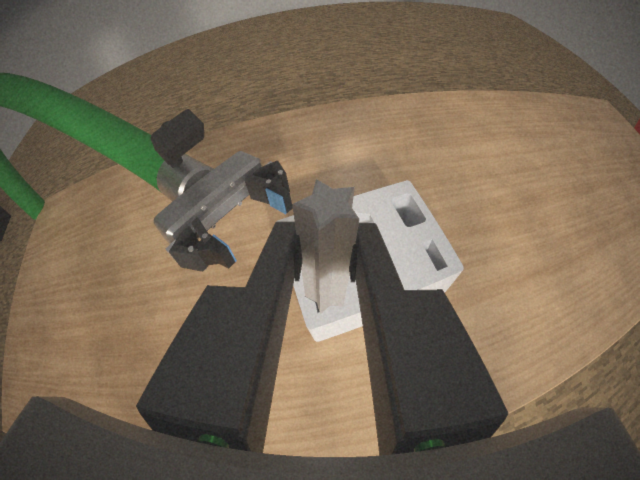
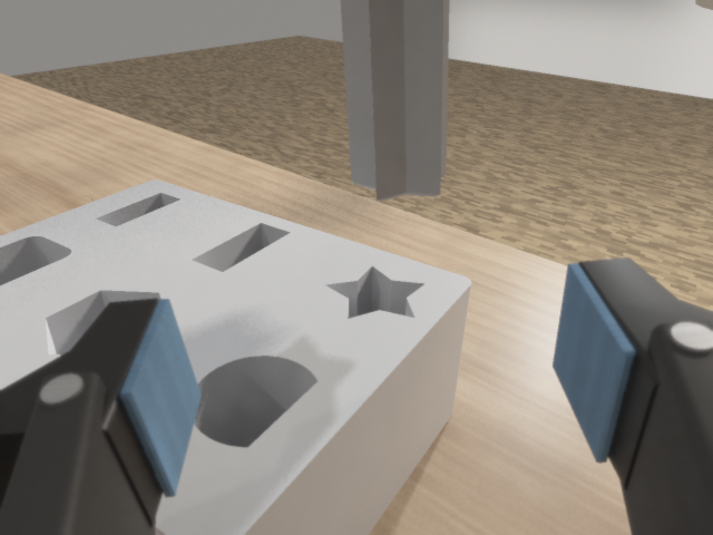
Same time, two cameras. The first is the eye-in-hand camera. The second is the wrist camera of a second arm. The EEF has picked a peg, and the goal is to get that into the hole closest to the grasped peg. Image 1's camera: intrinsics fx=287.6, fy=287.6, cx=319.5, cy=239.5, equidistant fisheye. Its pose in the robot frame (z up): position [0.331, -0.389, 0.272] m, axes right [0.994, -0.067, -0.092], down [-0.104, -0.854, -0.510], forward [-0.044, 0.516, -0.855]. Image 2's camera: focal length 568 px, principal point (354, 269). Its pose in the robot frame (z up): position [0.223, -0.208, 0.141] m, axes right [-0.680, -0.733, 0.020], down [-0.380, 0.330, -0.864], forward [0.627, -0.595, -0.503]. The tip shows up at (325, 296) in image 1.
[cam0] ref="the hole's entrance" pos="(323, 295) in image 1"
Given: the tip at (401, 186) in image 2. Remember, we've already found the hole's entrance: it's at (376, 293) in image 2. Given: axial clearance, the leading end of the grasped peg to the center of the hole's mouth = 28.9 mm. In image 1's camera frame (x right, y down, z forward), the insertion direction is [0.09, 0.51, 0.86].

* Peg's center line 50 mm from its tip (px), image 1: (326, 263)
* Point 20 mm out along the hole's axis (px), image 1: (321, 286)
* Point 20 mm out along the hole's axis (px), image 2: (379, 231)
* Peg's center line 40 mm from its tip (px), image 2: (398, 32)
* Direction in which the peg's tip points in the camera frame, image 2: [0.06, 0.89, 0.46]
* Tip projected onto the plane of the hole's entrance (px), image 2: (395, 275)
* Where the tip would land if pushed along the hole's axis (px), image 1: (328, 308)

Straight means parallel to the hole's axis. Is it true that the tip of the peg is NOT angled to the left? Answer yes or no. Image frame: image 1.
no

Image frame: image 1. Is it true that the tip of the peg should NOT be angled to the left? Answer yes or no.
yes

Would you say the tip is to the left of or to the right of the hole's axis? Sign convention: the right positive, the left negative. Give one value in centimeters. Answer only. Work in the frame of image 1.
+0.15

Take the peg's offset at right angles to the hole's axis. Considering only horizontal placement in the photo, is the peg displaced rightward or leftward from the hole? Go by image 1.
It's displaced rightward.

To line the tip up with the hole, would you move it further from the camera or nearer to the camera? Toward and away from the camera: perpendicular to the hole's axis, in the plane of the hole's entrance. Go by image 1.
Further

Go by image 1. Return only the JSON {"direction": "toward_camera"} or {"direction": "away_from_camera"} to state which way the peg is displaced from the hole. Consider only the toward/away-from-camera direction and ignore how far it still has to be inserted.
{"direction": "toward_camera"}

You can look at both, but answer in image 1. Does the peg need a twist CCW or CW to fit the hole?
It needs a 2° twist CW.

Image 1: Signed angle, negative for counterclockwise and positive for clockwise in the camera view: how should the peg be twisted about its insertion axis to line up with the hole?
2°

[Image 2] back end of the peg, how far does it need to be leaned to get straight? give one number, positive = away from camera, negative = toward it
-2°

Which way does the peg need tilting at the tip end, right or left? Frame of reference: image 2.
Left

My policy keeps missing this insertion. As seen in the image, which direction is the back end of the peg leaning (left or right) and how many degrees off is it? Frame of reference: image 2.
Left, 5 degrees
